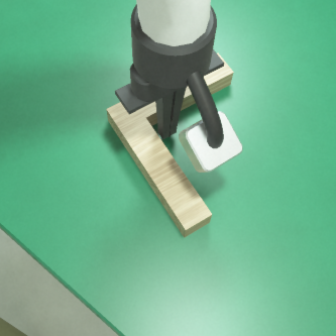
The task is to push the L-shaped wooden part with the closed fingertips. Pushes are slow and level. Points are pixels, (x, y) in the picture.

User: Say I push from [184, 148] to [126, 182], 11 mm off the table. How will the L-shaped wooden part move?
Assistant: It slides, and turns clockwise by about 20° (seen from above).

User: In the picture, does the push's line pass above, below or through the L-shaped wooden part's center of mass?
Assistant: Below it

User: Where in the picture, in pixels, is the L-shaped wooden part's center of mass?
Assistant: [168, 131]

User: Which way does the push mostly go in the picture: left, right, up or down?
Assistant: left
